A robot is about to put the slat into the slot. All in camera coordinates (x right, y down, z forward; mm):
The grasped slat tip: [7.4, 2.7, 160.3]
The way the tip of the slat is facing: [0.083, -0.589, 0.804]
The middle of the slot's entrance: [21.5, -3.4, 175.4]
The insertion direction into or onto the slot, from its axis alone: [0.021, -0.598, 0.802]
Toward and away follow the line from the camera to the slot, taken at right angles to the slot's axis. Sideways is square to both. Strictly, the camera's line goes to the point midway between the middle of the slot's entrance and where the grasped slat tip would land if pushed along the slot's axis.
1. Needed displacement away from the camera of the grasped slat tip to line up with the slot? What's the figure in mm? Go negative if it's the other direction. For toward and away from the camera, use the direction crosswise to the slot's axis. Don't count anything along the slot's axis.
5.7
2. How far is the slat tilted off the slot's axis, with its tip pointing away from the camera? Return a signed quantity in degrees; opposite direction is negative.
1
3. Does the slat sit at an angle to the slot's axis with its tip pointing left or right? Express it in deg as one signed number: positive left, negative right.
-3
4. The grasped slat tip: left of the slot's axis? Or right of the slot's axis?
left
